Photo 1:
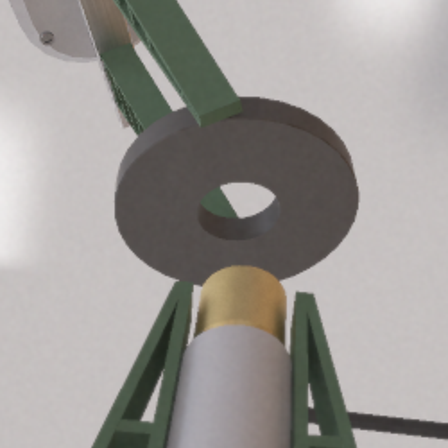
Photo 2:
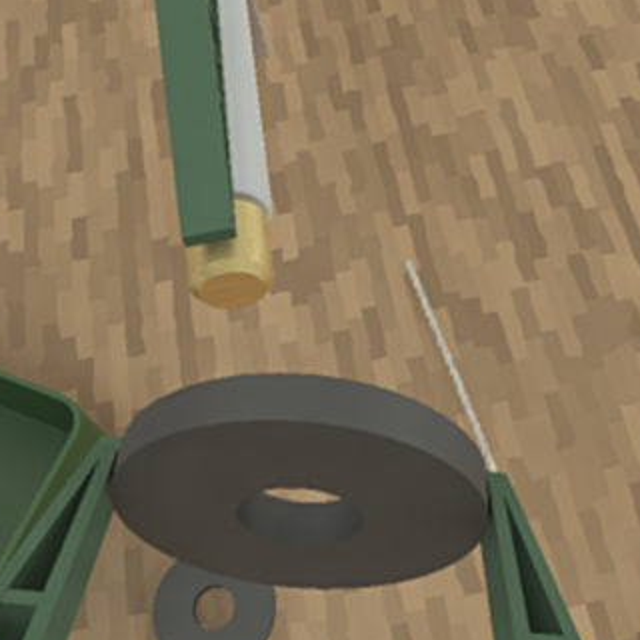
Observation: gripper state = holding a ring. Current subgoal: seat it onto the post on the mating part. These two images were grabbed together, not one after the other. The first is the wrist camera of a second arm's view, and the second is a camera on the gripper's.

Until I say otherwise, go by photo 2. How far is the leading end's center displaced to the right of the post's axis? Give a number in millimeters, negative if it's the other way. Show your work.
Leading end at (304,474), post at (232,291)
Gap along the axis ≈ 36.0 mm
Pushed straight on, it lands at (279,272)
Its miss has a component of 48.6 px to the right
Scale that way ≈ 5.95 px/mm
Offset = 48.6 / 5.95 = 8.2 mm
Answer: 8.2

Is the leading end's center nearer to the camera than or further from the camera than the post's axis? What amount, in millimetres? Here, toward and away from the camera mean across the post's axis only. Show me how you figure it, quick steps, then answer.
Photo 2: leading end at (304,474), post at (232,291)
Photo 1: leading end at (238,212), post at (244,293)
Let g be the gap along the axis, d the offset away from photo 2's camera, and s the offset to the right in photo 2
s ≈ 8.2 mm
In photo 2 it looks 27.3 mm out along the axis: 0.83 g + 0.56 d - 0.02 s = 27.3
In photo 1 it looks -2.8 mm across the axis (right is positive): 0.99 d + 0.17 s = -2.8
Solving: g = 35.9 mm, d = -4.2 mm
Answer: Nearer, 4.2 mm

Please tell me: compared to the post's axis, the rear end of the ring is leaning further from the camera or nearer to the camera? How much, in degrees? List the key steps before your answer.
If it were straight, the ring would be seen about 68° from end-on
It's seen about 63° from end-on
Its rear end leans 68 - 63 = 5° nearer to the camera, so its leading end points further from the camera
Answer: Nearer, 5°

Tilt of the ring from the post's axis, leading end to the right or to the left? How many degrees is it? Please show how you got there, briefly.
Leading end at (304,474)
10 mm back along its center line: (297,539)
If it were straight, that would be at (312,541)
The difference has a component of 15.0 px to the left
At about 7.27 px/mm, that's 15.0 / 7.27 = 2.1 mm
Its rear end leans asin(2.1 / 10) = 12° that way, so its leading end points to the right
Answer: Right, 12°
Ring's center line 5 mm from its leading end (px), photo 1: (237,196)
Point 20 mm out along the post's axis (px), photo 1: (250,224)
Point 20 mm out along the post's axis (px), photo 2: (241,395)
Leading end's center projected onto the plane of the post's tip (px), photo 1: (224,330)
